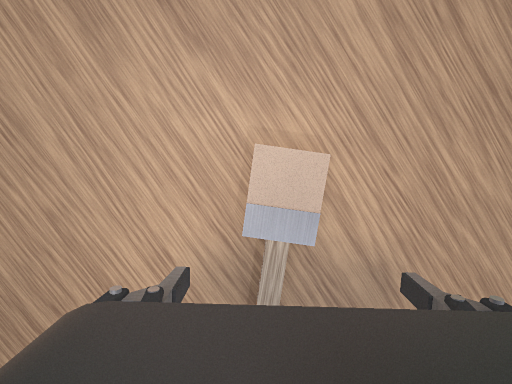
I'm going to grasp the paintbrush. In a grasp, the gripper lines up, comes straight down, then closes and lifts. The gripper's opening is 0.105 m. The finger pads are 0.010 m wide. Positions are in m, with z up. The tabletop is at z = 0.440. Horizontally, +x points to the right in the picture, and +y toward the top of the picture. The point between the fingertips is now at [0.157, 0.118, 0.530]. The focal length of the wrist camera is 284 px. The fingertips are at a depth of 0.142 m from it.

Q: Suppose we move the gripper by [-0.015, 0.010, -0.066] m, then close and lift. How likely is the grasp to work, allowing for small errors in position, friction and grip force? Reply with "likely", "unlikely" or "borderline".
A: unlikely

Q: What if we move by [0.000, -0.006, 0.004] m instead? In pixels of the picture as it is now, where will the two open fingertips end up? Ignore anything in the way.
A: [188, 290] and [403, 296]

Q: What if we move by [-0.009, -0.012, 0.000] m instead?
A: [174, 299] and [381, 304]
